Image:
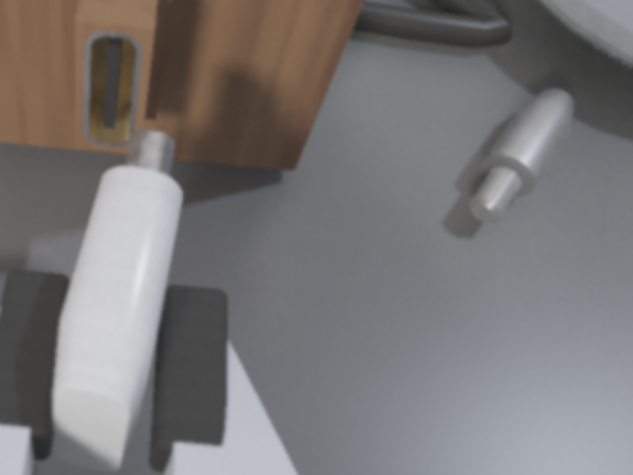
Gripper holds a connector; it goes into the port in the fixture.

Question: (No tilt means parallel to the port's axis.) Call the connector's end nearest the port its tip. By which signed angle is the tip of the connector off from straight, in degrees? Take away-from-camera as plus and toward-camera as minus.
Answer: +4°
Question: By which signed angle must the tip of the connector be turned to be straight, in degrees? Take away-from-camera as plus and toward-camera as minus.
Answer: -4°
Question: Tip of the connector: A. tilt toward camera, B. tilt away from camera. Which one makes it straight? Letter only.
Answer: A
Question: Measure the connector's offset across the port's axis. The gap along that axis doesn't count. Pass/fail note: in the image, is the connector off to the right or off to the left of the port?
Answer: Off to the right
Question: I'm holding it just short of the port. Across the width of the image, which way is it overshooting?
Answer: To the right.
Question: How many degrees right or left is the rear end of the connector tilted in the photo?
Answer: 7° left.
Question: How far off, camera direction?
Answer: 3 mm too far from the camera.
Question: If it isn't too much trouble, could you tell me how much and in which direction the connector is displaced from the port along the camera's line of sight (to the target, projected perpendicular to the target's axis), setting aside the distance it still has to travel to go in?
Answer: 3 mm away from the camera
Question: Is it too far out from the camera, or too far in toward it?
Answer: Too far out from the camera, 3 mm.
